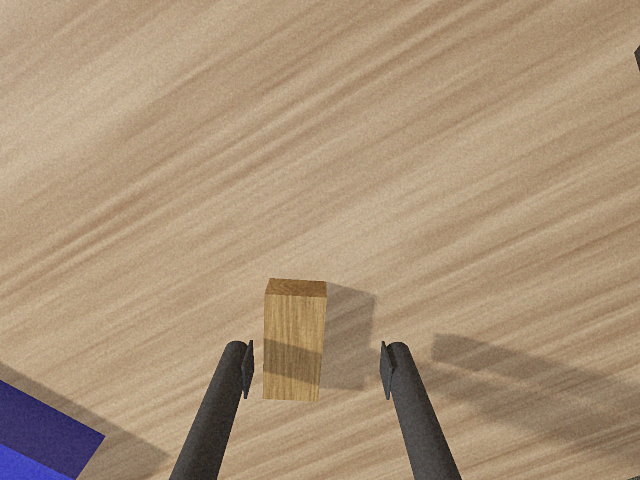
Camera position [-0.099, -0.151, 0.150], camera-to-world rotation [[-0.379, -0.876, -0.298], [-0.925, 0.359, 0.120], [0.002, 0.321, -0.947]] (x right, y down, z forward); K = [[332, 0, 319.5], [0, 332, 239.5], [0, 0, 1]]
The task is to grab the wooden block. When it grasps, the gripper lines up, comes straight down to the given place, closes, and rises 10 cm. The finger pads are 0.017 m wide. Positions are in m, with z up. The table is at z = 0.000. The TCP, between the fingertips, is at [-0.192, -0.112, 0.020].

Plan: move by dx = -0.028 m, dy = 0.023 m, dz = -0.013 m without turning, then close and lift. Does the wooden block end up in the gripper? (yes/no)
yes

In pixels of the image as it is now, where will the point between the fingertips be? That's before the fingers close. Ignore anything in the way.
[298, 393]

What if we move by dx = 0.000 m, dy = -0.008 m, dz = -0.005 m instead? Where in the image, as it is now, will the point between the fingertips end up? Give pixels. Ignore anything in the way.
[332, 343]

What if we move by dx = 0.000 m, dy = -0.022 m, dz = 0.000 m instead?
[362, 339]
